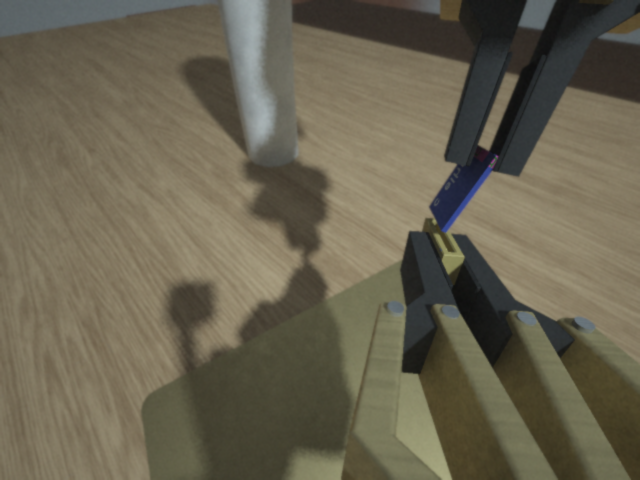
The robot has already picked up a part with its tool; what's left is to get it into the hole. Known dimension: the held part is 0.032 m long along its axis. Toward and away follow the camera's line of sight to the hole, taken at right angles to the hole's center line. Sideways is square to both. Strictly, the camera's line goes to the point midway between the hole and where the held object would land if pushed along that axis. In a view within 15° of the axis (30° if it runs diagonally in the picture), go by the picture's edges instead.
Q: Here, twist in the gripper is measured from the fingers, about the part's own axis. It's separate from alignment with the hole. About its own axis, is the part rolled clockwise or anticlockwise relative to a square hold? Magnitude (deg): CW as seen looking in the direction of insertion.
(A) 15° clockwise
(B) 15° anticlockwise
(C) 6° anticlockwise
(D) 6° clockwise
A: B
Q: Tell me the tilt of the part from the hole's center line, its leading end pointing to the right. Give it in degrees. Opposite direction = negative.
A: -18
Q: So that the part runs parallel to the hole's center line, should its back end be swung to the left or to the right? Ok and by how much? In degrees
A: left, 18°
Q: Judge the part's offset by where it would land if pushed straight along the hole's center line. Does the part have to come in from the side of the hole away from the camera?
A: Yes
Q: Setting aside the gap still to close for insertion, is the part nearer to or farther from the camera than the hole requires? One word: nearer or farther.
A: farther
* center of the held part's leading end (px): (436, 219)
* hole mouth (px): (443, 234)
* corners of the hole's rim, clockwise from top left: (432, 220), (438, 220), (455, 251), (448, 251)
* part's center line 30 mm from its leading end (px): (482, 154)
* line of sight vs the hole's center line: 62°
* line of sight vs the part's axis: 74°
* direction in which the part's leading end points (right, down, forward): [-0.37, 0.78, 0.50]
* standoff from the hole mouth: 2 mm
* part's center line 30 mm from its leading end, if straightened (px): (456, 148)
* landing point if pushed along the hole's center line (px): (435, 223)
